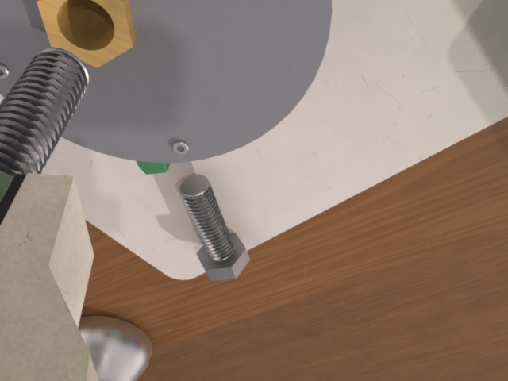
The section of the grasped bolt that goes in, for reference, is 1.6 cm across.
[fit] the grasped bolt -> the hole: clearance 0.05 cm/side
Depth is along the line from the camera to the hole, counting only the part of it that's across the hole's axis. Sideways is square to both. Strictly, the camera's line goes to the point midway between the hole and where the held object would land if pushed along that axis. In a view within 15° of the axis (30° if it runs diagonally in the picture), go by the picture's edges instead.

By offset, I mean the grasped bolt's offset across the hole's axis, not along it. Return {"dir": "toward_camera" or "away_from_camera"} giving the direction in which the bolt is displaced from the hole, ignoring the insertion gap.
{"dir": "away_from_camera"}
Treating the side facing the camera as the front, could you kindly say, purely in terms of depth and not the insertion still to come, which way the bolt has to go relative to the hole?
Toward the front
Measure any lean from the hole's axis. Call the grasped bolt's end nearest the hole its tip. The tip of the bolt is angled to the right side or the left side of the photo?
It is angled to the right side.
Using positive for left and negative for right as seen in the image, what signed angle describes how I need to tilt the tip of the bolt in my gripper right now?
2.0°
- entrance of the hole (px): (85, 25)
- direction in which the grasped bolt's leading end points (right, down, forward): [0.10, -0.68, 0.72]
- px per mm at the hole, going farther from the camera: 2.8
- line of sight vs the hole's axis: 34.1°
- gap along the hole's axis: 22.5 mm
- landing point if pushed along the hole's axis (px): (84, 30)
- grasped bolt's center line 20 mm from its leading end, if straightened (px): (37, 116)
